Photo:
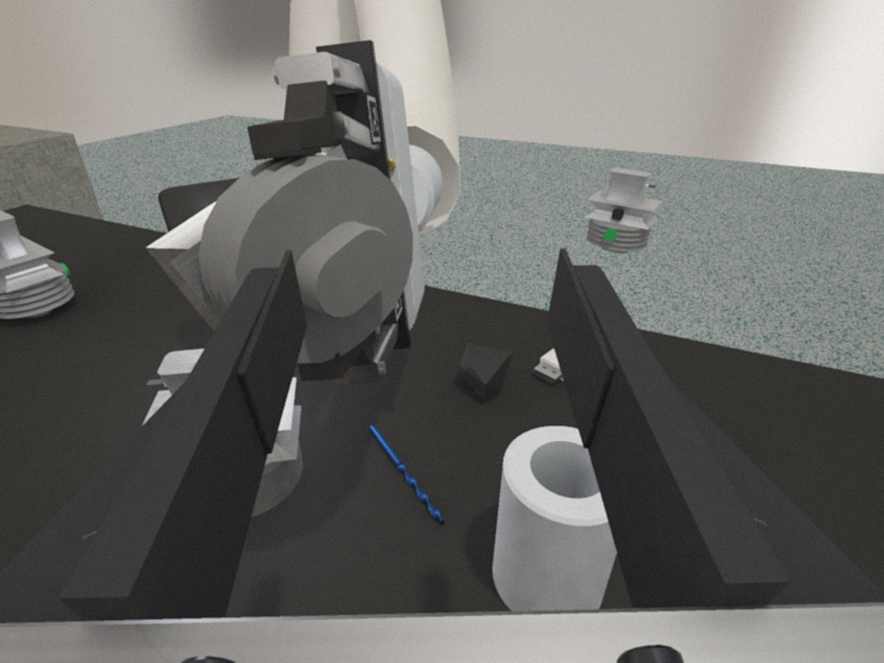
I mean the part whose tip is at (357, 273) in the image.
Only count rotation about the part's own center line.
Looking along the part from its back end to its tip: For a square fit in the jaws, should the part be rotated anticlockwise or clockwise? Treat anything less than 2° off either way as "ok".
anticlockwise
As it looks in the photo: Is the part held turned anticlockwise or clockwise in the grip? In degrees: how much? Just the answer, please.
23° anticlockwise
